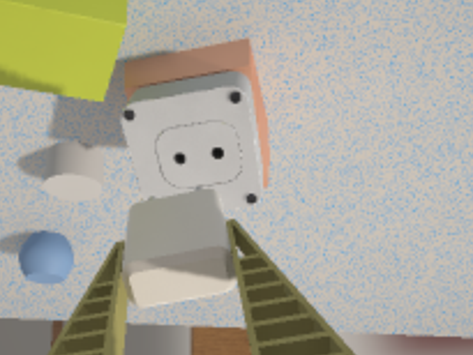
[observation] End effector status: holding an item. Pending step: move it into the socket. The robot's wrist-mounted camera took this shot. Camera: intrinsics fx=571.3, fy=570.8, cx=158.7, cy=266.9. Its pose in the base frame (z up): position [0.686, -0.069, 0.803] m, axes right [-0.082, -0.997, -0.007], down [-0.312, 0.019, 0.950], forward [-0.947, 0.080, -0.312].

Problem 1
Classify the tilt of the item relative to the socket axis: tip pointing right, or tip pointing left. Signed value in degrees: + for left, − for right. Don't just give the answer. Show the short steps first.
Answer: Tip at x=175, y=195
50 mm back along its center line: x=178, y=259
If it were straight, that would be at x=152, y=266
The difference has a component of 22.6 px right
At about 2.99 px/mm, that's 22.6 / 2.99 = 7.6 mm
Its back end leans asin(7.6 / 50) = 9° that way, so its tip points left
Final answer: 9

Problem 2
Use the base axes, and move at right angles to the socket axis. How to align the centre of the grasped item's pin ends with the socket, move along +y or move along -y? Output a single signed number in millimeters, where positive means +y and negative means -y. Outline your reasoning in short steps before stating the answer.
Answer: Move right ≈ 4.4 mm, along [-0.17, -0.94, 0.28]
Move to the far side ≈ 7.4 mm, along [-0.79, 0.30, 0.53]
y: 4.4 × -0.94 + 7.4 × 0.3 = -1.9 mm
Final answer: -1.9

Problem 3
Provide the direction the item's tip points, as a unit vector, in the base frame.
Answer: [-0.64, 0.05, -0.77]

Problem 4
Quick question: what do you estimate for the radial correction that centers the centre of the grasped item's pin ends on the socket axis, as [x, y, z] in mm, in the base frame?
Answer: [-6.6, -1.9, 5.2]

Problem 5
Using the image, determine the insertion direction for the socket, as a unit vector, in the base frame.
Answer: [-0.59, -0.13, -0.80]

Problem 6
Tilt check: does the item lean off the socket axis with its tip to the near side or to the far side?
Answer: Far side

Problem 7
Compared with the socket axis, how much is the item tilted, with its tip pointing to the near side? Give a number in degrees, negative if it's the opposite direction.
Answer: -6

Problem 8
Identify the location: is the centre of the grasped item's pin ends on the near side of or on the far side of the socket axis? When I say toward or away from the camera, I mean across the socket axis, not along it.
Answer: Near side

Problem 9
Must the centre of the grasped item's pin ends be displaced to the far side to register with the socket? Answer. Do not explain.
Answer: Yes

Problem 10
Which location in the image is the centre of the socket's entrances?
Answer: x=198, y=155

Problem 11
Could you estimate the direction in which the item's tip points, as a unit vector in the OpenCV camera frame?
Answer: [0.01, -0.53, 0.85]

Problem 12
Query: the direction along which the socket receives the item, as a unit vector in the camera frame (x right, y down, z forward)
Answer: [0.18, -0.58, 0.80]

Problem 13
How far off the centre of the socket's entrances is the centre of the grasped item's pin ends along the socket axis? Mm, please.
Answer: Can't tell exactly from this far: probably 36 to 66 mm. A closer look would settle it.

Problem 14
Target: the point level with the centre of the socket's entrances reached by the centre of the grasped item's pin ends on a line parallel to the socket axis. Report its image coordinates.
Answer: x=194, y=139
